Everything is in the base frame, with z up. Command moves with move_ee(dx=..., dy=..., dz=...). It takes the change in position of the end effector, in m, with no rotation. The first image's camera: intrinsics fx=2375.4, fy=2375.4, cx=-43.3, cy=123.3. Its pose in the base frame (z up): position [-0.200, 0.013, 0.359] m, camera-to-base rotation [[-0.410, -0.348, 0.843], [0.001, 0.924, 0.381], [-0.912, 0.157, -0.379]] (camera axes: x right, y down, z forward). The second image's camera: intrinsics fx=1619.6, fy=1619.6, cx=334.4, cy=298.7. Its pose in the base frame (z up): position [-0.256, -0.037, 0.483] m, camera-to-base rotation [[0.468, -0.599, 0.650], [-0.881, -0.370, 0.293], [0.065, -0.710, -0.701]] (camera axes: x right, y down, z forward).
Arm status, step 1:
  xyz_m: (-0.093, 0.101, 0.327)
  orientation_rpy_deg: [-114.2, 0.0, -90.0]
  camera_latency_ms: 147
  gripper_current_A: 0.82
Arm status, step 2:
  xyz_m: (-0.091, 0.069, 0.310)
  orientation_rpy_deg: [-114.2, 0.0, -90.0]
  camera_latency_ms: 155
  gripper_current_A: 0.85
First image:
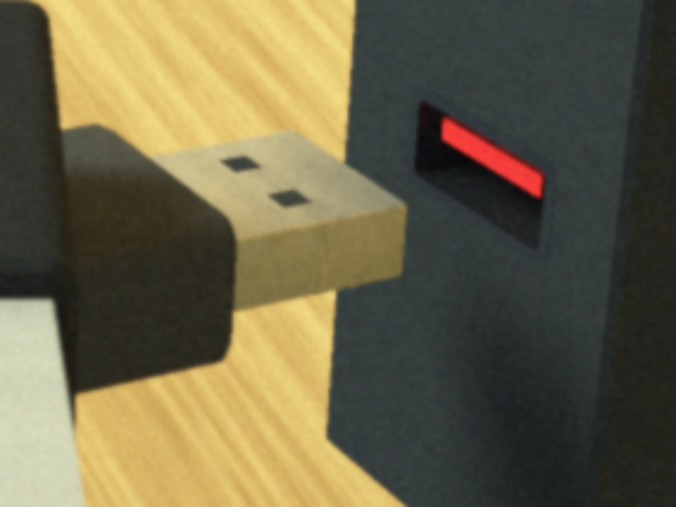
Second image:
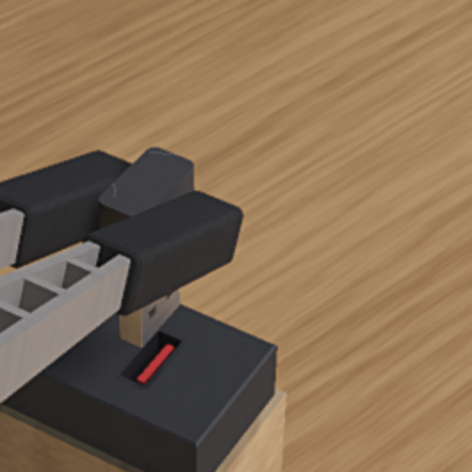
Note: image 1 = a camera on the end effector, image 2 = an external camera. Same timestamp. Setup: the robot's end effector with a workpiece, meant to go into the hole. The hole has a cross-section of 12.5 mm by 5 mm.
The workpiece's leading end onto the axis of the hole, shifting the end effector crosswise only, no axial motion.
move_ee(dx=0.000, dy=0.000, dz=0.000)
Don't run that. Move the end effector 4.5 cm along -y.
move_ee(dx=0.000, dy=-0.045, dz=0.000)
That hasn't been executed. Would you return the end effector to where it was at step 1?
move_ee(dx=-0.002, dy=0.032, dz=0.017)
